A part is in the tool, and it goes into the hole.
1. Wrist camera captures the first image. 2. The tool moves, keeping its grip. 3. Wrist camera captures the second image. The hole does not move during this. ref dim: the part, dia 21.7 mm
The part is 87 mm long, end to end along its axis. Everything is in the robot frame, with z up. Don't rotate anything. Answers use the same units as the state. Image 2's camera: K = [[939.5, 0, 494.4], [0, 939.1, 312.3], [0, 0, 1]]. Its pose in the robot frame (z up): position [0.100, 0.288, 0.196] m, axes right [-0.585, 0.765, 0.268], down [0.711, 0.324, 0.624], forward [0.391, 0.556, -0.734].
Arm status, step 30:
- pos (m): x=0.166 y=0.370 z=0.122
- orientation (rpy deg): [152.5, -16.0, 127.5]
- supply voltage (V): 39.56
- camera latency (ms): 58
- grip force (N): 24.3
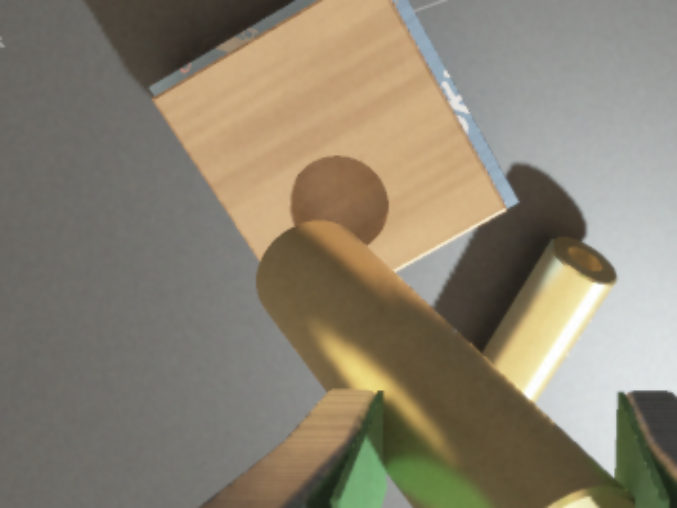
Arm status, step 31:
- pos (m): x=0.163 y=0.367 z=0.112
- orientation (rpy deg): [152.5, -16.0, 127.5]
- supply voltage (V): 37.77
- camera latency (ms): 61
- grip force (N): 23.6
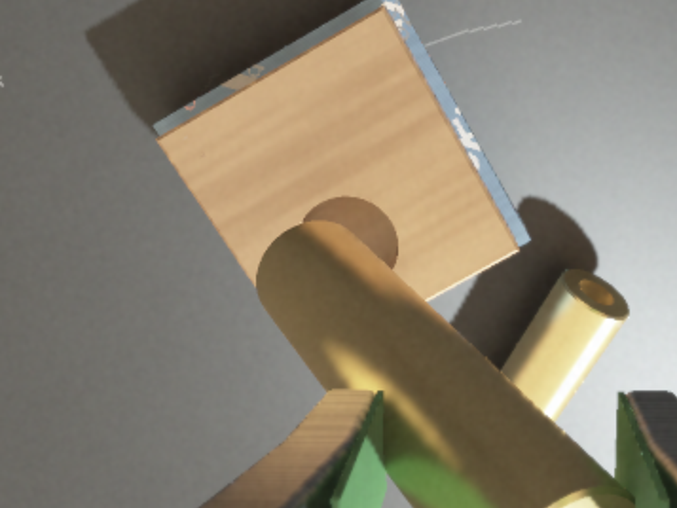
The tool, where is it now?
x=0.163 y=0.367 z=0.112

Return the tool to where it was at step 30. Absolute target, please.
x=0.166 y=0.370 z=0.122
